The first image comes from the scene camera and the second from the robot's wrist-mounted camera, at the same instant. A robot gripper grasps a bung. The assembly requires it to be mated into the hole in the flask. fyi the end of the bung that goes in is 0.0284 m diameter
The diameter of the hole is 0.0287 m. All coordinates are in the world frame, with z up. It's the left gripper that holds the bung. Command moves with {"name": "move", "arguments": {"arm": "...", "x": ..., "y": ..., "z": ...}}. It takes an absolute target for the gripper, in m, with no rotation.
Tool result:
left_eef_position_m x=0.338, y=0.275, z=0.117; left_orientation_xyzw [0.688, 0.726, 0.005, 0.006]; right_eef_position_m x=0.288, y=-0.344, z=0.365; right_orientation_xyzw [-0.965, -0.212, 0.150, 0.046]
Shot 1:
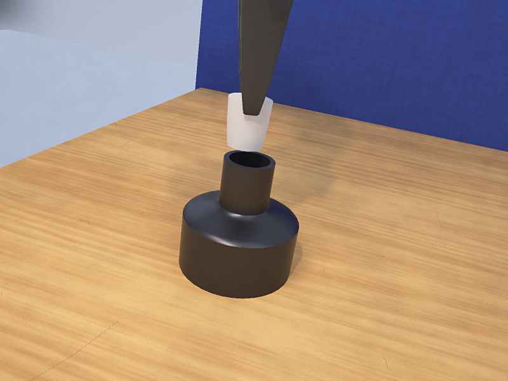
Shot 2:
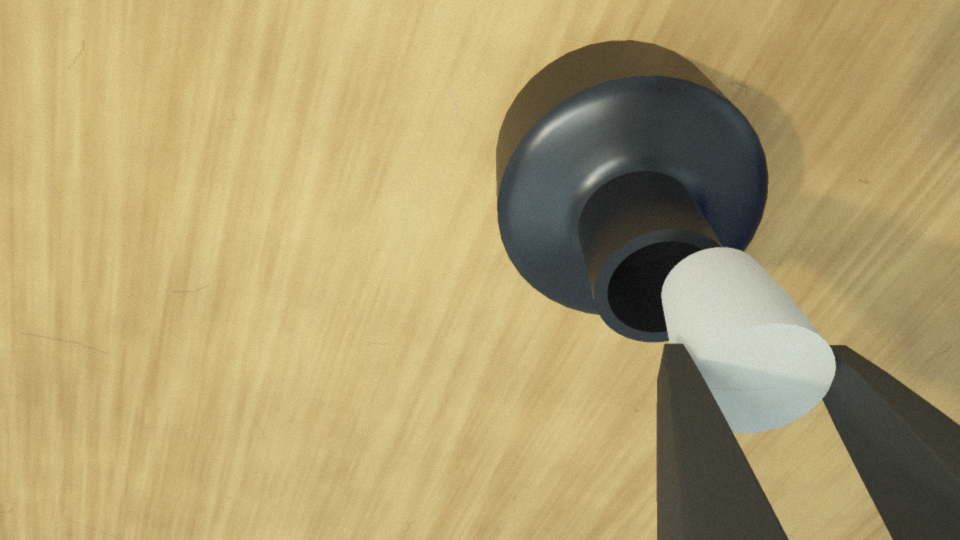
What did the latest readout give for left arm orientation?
[0.688, 0.726, 0.005, 0.006]

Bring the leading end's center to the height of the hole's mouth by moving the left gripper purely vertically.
{"name": "move", "arguments": {"arm": "left", "x": 0.338, "y": 0.275, "z": 0.111}}
